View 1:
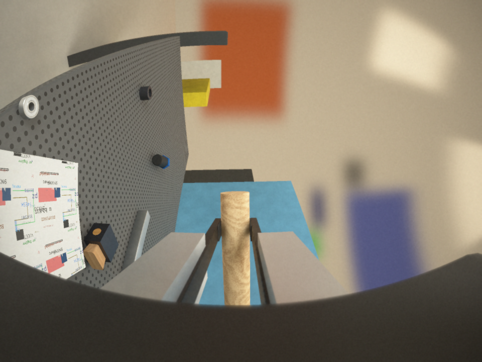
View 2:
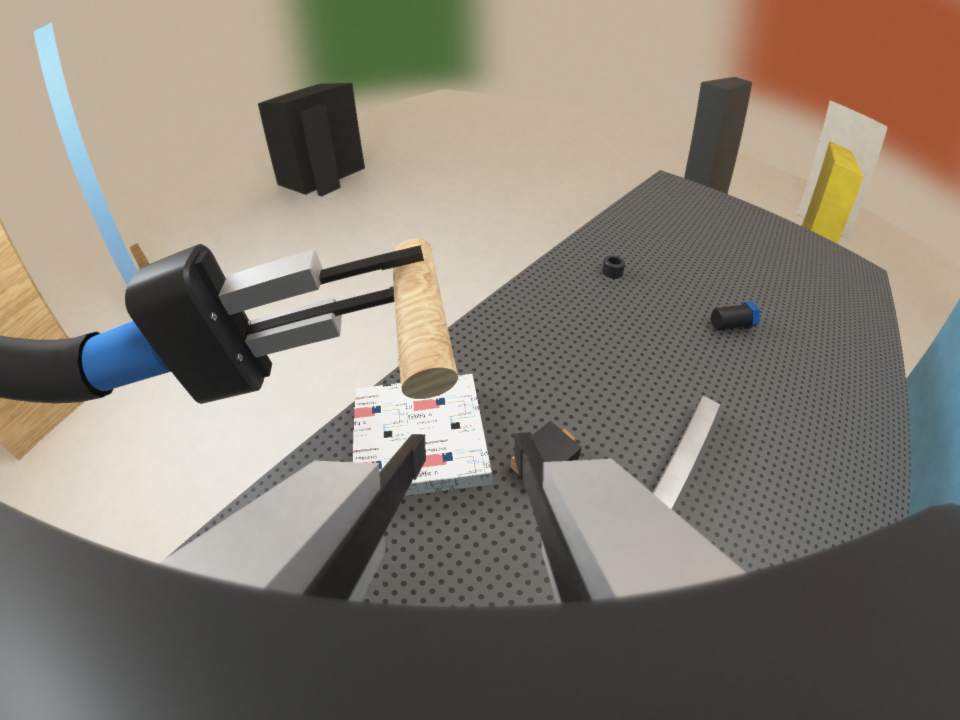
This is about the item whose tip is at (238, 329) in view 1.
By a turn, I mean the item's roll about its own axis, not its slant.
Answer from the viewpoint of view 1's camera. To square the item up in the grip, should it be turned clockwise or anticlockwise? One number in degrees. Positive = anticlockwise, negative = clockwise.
10.4

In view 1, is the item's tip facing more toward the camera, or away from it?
Away

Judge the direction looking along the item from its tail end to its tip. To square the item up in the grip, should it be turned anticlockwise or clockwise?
Anticlockwise

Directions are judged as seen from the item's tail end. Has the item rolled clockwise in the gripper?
Yes

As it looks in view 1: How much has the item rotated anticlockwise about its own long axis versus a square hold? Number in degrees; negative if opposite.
-10.4
